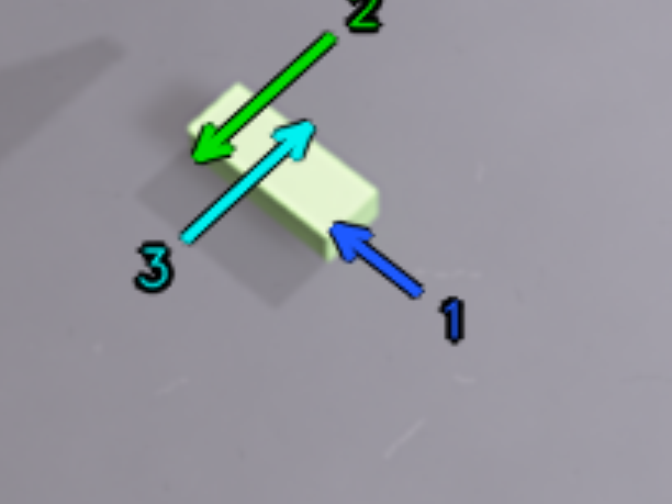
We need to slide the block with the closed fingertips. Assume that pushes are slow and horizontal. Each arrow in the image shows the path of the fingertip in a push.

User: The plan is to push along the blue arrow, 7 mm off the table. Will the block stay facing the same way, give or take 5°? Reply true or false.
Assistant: true
